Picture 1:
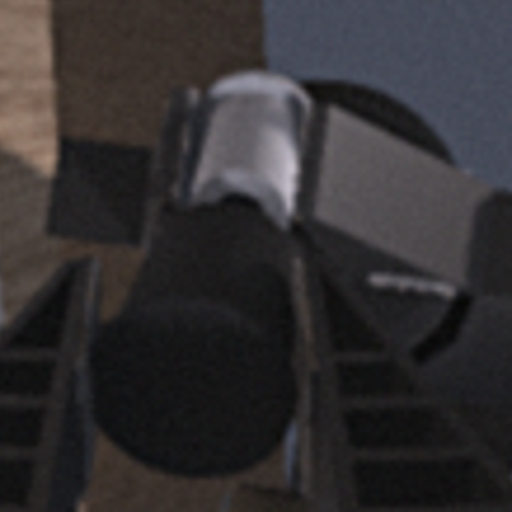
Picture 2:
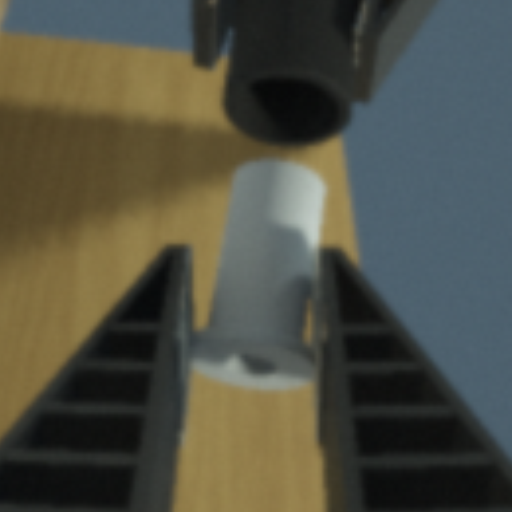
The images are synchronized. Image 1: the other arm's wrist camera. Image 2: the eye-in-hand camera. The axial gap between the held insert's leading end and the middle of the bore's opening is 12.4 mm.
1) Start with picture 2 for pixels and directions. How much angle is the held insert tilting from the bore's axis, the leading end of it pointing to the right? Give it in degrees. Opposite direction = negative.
+2
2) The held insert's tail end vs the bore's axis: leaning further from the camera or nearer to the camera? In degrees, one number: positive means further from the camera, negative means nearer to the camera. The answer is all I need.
+3
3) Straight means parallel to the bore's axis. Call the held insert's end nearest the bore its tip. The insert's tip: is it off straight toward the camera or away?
Toward, by 3°.
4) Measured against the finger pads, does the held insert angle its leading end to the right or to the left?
Right
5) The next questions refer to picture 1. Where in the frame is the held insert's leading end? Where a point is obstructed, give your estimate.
[238, 216]
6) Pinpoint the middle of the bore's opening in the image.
[225, 272]
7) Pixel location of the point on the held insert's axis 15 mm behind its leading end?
[248, 166]
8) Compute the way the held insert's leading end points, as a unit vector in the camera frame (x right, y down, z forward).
[-0.13, 0.43, -0.89]
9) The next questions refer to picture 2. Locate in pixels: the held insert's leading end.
[279, 184]
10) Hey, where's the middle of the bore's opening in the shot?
[286, 110]
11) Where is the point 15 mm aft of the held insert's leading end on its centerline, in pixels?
[264, 274]
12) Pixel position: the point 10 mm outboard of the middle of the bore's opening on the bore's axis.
[280, 164]
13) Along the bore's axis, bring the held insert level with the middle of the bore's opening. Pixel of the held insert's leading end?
[286, 118]
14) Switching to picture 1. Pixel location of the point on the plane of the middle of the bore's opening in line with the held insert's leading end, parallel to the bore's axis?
[225, 259]
